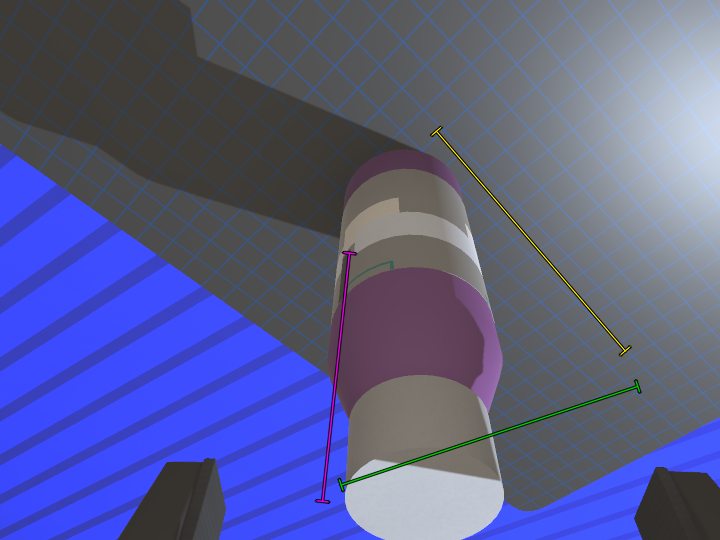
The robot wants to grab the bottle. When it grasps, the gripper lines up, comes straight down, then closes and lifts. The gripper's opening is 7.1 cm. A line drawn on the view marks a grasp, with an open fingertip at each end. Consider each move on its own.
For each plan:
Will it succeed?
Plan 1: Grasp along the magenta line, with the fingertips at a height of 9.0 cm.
No
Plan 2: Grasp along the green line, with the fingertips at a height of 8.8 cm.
No
